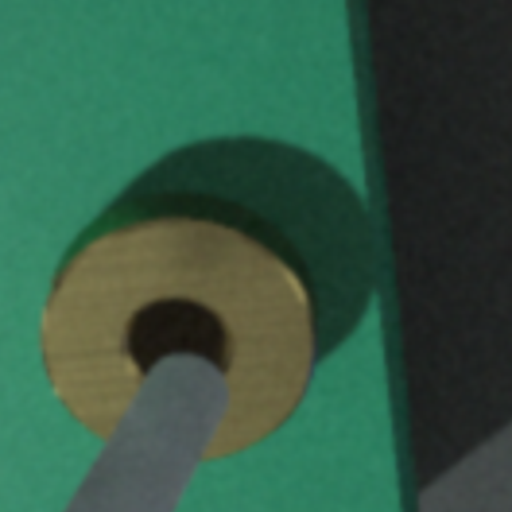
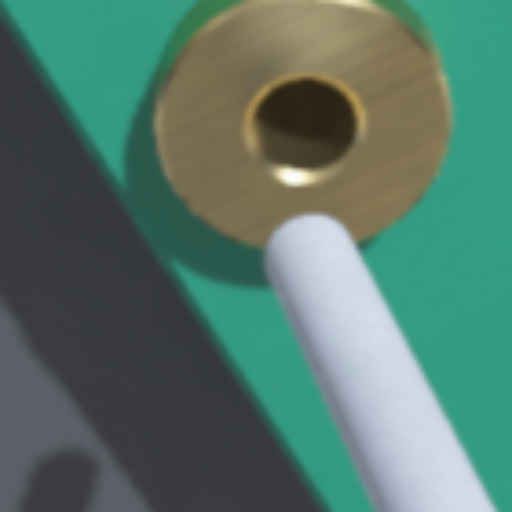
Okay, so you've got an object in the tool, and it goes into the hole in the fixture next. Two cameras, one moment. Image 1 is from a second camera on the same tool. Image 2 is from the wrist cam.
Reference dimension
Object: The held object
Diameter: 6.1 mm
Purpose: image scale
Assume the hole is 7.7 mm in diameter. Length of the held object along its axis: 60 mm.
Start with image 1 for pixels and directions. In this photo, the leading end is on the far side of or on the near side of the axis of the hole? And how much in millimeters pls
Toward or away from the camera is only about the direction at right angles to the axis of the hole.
3.0 mm to the near side

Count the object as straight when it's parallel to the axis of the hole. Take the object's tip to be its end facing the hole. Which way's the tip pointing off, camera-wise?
Away from the camera.

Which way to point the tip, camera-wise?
Toward the camera.

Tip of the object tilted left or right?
Right

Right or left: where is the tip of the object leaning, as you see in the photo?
right
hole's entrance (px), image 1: (176, 347)
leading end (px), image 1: (187, 392)
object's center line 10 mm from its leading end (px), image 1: (151, 454)
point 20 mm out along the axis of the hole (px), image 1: (156, 480)
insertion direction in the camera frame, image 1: [0.20, -0.47, 0.86]
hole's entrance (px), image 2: (305, 128)
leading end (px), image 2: (308, 255)
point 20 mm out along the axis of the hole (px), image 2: (324, 270)
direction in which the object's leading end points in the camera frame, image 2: [-0.30, -0.50, 0.81]
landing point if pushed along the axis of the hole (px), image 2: (297, 168)
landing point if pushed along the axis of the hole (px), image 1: (197, 314)
